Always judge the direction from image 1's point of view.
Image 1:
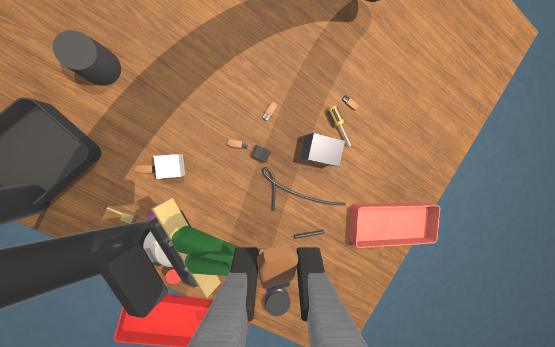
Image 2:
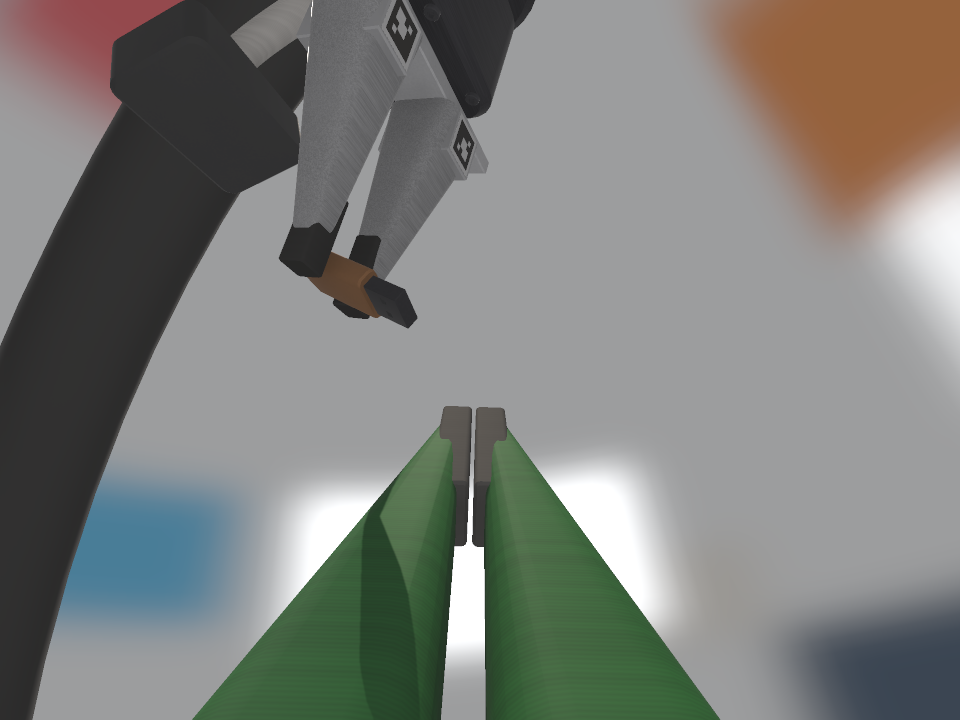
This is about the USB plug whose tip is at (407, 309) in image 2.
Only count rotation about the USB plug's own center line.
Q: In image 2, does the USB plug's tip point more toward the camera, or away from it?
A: Toward

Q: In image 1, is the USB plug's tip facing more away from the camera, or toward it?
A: Away

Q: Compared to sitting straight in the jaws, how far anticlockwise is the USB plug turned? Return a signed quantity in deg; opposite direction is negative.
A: 14.6

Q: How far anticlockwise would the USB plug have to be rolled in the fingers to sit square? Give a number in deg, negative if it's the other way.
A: -14.6
